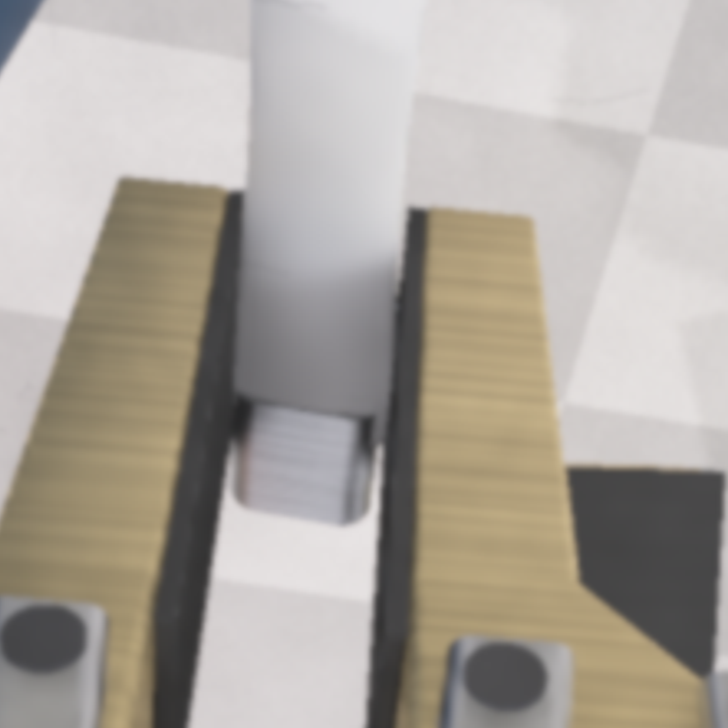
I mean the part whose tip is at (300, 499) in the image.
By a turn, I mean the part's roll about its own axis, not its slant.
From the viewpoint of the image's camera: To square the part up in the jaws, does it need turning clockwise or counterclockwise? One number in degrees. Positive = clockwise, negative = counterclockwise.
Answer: -7.8
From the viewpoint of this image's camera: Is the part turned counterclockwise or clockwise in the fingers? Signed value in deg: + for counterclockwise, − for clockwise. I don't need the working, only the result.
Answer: -7.8
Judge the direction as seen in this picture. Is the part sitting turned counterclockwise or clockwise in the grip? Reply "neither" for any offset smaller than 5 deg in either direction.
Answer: Clockwise
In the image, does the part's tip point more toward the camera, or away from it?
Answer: Away
